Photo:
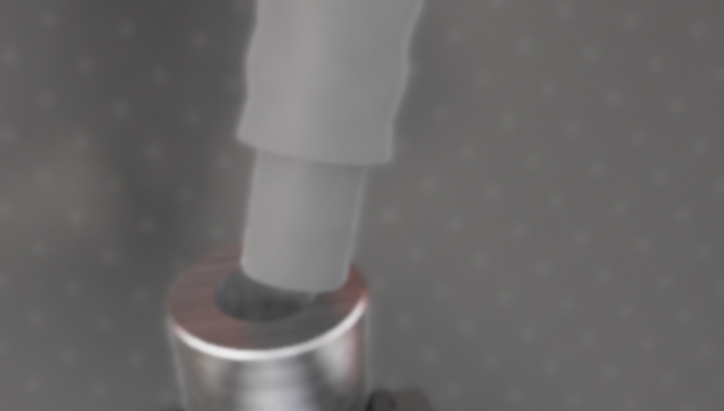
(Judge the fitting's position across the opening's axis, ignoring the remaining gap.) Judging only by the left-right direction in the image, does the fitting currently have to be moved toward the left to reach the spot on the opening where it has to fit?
Yes
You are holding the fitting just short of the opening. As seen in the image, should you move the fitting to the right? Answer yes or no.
No
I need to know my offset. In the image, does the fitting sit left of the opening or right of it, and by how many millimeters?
Right of it, 2.2 mm
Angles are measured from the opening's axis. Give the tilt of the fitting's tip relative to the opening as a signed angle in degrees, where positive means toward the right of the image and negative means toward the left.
-14°
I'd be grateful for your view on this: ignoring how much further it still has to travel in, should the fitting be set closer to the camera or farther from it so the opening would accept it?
farther
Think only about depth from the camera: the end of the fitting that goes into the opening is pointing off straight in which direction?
Toward the camera
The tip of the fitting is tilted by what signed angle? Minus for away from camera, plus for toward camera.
+17°
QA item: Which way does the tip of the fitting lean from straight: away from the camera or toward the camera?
The tip leans 17° toward the camera.
